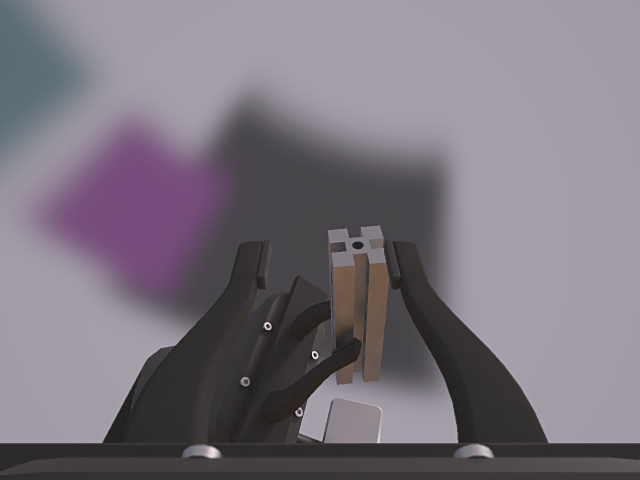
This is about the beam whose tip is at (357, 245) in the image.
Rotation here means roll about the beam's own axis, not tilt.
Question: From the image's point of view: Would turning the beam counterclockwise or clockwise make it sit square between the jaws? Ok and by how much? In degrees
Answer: clockwise, 18 degrees
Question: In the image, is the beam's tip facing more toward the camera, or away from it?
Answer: toward
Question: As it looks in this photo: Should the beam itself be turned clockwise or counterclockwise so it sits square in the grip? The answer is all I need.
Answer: clockwise
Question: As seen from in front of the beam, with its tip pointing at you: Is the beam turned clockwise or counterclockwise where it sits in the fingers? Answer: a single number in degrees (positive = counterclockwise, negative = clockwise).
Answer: +18
